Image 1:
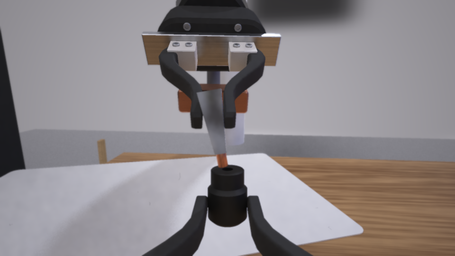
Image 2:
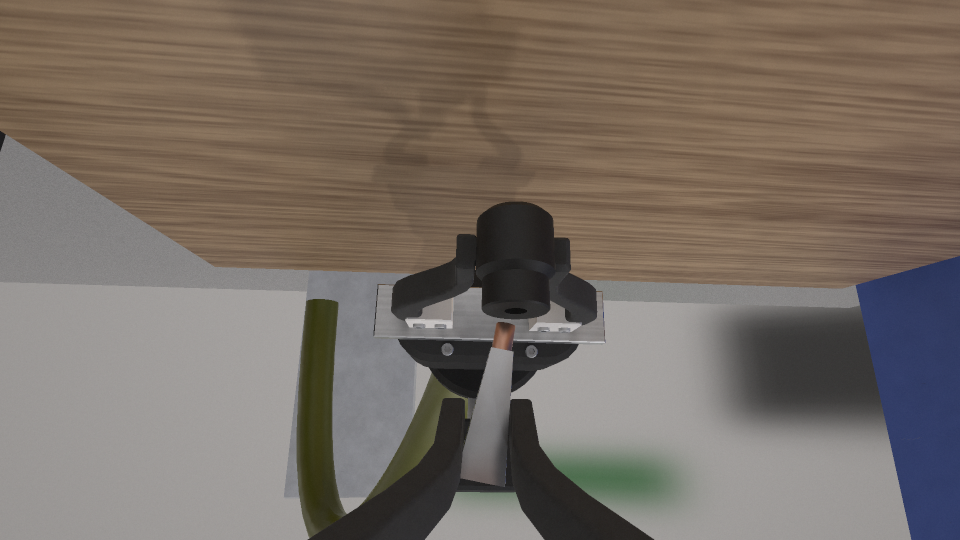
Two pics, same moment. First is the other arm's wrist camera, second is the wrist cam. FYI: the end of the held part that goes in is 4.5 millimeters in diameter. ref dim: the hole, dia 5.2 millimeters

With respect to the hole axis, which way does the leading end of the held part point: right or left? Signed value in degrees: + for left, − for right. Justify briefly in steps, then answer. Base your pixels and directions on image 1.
Leading end at [223, 166]
30 mm back along its center line: [211, 98]
If it were straight, that would be at [223, 97]
The difference has a component of 11.9 px left
At about 2.35 px/mm, that's 11.9 / 2.35 = 5.1 mm
Its back end leans asin(5.1 / 30) = 10° that way, so its leading end points right
=> -10
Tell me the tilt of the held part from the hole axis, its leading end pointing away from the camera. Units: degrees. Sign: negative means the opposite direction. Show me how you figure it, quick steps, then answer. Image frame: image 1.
If it were straight, the held part would be seen about 73° from end-on
It's seen about 73° from end-on
Its back end leans 73 - 73 = 0°
=> 0
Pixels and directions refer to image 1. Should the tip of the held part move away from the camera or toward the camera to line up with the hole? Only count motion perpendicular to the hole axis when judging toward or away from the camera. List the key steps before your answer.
Image 1: leading end at [223, 166], hole at [227, 169]
Image 2: leading end at [505, 324], hole at [515, 311]
Let g be the gap along the axis, d the offset away from image 1's camera, and s the offset to the right in image 1
s ≈ -1.9 mm
In image 1 it looks 1.3 mm out along the axis: 0.95 g + 0.3 d = 1.3
In image 2 it looks 3.1 mm out along the axis: 0.96 g - 0.27 d + 0.03 s = 3.1
Solving: g = 2.4 mm, d = -3.2 mm
=> away
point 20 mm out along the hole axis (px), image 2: [516, 402]
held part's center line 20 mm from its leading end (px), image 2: [490, 413]
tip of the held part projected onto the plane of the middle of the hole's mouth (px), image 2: [505, 314]
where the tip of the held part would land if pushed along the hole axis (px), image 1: [223, 171]
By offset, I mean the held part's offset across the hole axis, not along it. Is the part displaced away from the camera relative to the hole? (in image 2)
Yes
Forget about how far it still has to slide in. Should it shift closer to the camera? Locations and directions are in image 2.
Yes
